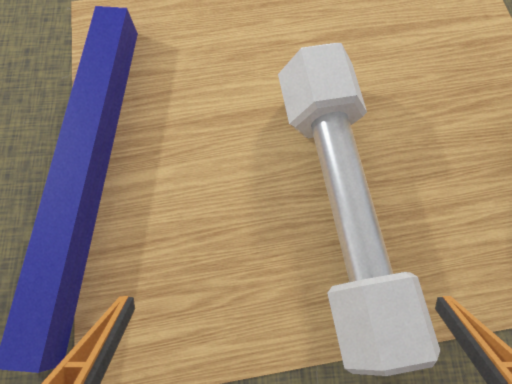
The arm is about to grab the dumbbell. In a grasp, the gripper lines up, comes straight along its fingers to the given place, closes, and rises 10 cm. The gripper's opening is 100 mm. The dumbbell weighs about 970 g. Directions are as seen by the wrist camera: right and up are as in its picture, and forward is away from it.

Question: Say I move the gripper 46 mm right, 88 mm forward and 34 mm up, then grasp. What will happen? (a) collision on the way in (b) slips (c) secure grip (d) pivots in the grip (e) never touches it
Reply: b

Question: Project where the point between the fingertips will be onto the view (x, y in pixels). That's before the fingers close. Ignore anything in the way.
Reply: [353, 196]

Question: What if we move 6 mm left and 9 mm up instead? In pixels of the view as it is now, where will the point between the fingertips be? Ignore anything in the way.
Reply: [266, 273]

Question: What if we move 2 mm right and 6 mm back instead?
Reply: [292, 308]
